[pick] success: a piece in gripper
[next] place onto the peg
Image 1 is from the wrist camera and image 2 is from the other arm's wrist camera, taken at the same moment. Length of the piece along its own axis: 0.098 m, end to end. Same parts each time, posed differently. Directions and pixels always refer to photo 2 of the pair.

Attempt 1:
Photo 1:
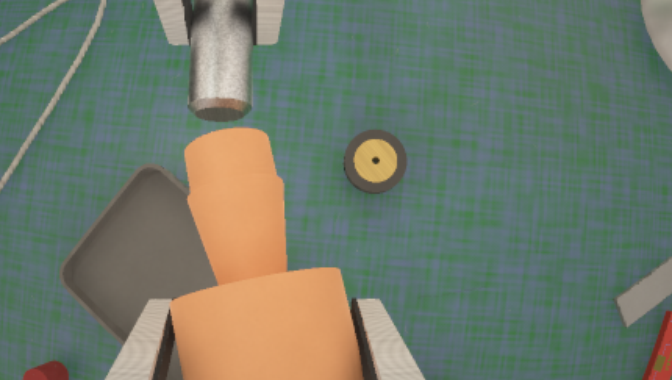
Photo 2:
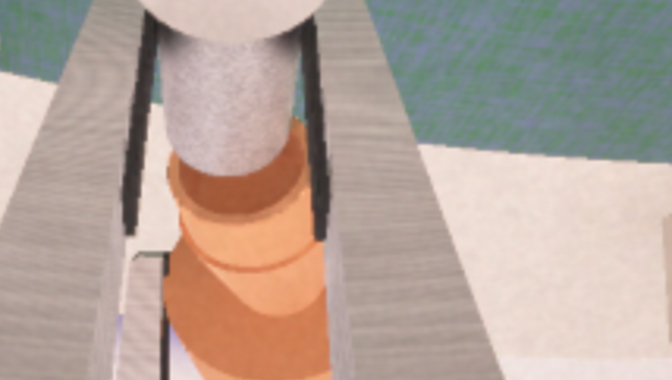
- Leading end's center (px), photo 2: (240, 162)
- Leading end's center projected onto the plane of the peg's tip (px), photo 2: (242, 135)

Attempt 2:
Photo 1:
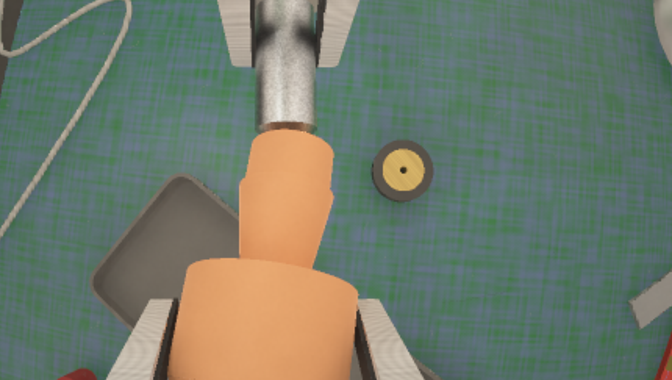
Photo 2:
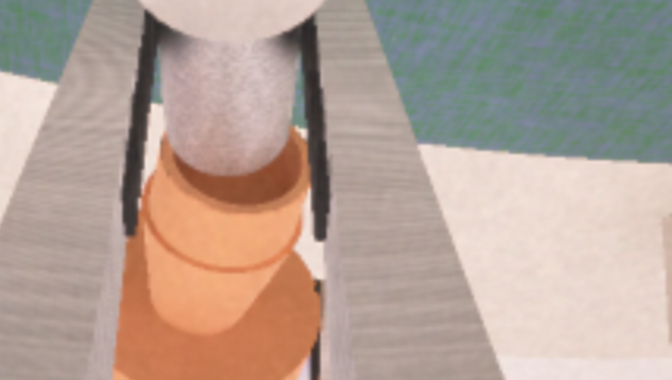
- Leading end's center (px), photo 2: (237, 155)
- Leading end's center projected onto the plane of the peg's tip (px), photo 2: (238, 141)

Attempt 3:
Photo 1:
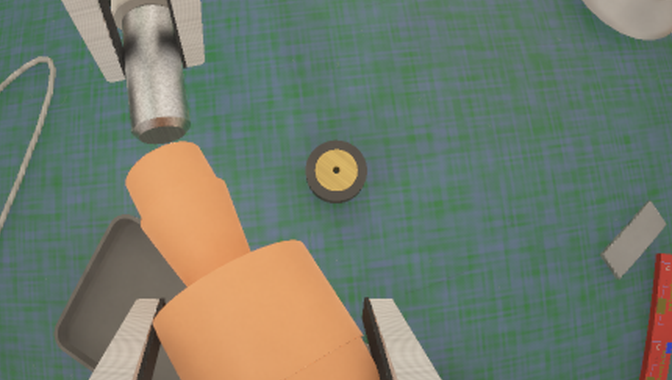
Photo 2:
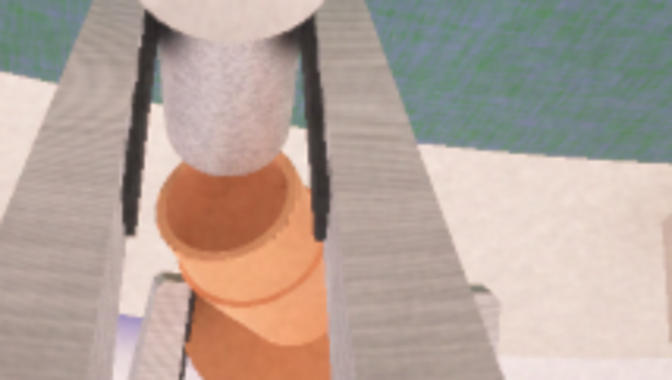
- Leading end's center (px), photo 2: (225, 198)
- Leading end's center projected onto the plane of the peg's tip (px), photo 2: (226, 164)

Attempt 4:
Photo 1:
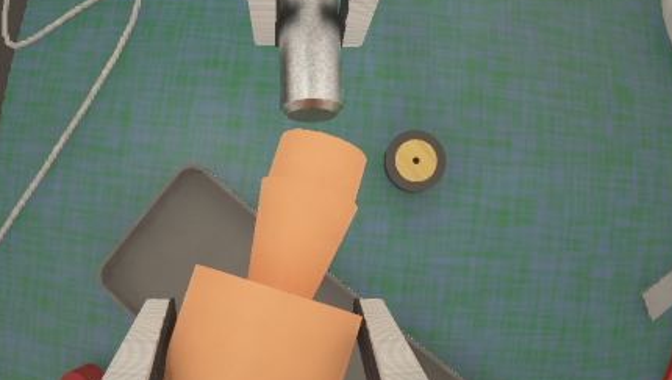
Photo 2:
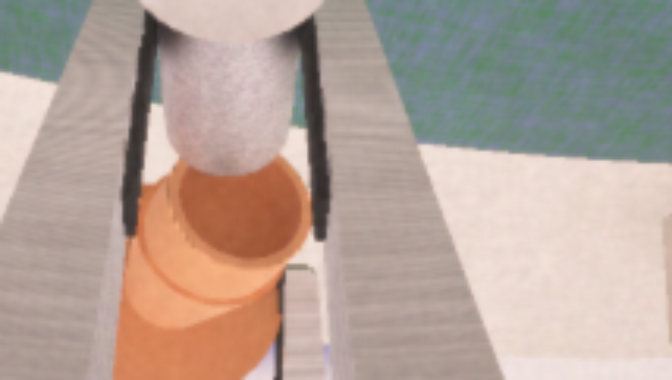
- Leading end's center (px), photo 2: (241, 201)
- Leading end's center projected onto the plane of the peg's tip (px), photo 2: (243, 171)

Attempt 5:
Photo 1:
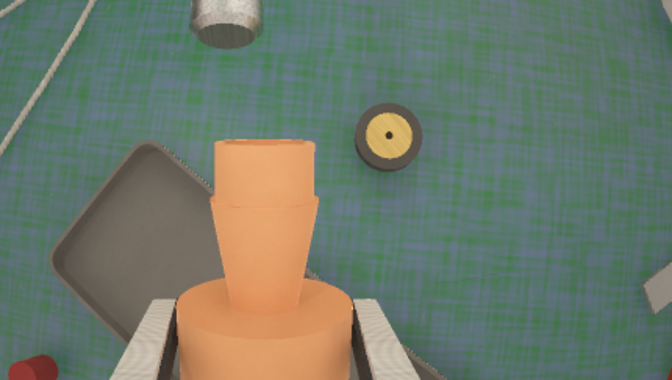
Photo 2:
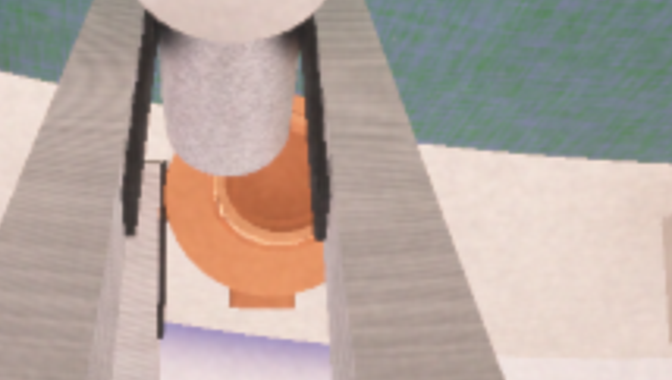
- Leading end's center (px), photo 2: (282, 176)
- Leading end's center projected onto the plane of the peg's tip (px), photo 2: (291, 107)

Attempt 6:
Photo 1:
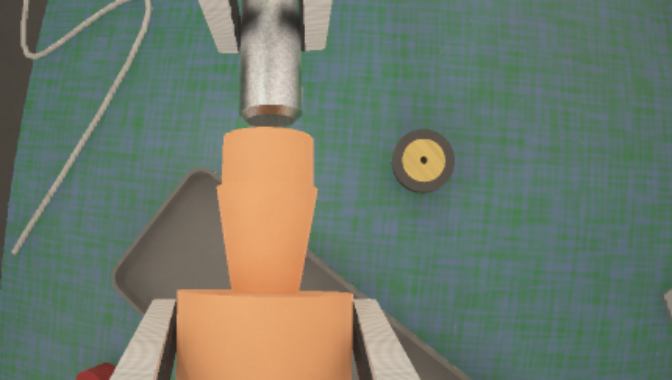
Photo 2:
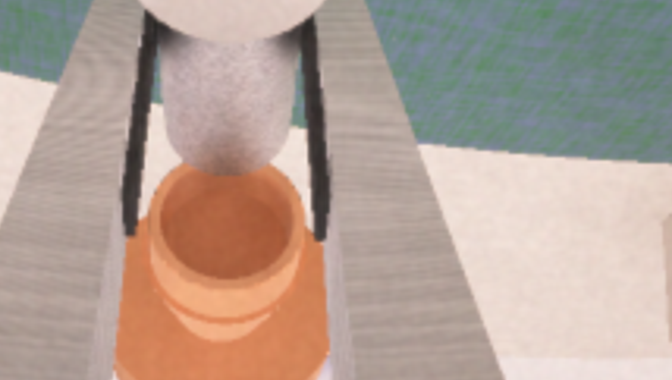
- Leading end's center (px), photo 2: (227, 219)
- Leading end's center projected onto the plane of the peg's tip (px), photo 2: (227, 198)
